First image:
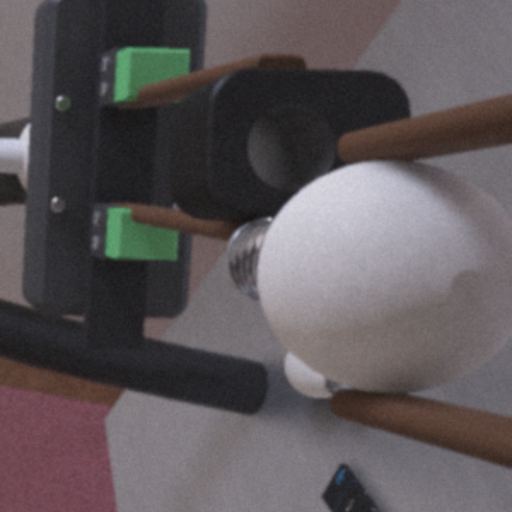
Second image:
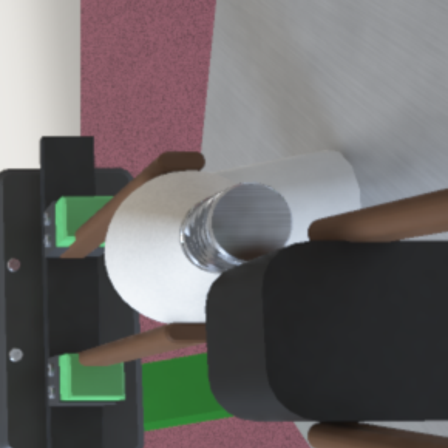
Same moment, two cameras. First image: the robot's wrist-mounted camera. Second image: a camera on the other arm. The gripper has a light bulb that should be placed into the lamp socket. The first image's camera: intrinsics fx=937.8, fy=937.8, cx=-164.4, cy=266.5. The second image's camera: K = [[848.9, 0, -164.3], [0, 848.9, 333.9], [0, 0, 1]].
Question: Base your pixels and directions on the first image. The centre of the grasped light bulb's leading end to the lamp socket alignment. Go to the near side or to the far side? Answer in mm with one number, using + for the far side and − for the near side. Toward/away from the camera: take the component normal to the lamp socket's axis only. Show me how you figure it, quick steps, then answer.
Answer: The first image: leading end at (262, 259), lamp socket at (291, 147)
The second image: leading end at (251, 222), lamp socket at (291, 337)
Let g be the gap along the axis, d the offset away from the first image's camera, and s the offset downward in the first image
s ≈ 21.7 mm
In the first image it looks -10.2 mm out along the axis: 0.44 g + 0.89 d - 0.1 s = -10.2
In the second image it looks 2.1 mm out along the axis: 0.48 g - 0.82 d - 0.3 s = 2.1
Solving: g = 1.4 mm, d = -9.7 mm
So: 9.7

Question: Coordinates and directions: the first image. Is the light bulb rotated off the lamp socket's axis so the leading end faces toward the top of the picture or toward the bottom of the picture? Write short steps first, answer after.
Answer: Leading end at (262, 259)
50 mm back along its center line: (432, 283)
If it were straight, that would be at (410, 258)
The difference has a component of 27.6 px toward the bottom of the picture
At about 6.72 px/mm, that's 27.6 / 6.72 = 4.1 mm
Its tail end leans asin(4.1 / 50) = 5° that way, so its leading end points toward the top of the picture
So: up

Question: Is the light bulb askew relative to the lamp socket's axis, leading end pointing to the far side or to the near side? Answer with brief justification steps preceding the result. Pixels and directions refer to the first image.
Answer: Leading end at (262, 259)
50 mm back along its center line: (432, 283)
If it were straight, that would be at (410, 258)
The difference has a component of 19.3 px to the far side
At about 6.78 px/mm, that's 19.3 / 6.78 = 2.8 mm
Its tail end leans asin(2.8 / 50) = 3° that way, so its leading end points to the near side
So: near side

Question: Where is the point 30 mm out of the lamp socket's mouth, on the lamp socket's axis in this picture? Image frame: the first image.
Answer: (374, 125)

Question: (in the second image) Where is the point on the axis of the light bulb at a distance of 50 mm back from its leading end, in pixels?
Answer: (170, 254)

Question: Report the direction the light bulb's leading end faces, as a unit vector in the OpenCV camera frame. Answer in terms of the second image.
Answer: [-0.07, -0.03, -1.00]

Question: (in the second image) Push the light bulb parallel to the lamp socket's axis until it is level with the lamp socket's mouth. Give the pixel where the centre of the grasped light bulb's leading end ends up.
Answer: (254, 220)

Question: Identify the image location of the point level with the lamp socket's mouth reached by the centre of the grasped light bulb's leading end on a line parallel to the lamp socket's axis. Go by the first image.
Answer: (259, 259)

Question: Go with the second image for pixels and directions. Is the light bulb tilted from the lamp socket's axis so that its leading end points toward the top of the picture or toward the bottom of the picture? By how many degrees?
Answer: down, 3 degrees

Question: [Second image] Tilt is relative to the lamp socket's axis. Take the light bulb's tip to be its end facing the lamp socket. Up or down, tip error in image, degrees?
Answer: Down 3°

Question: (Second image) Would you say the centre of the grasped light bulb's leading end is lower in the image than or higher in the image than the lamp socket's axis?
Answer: higher
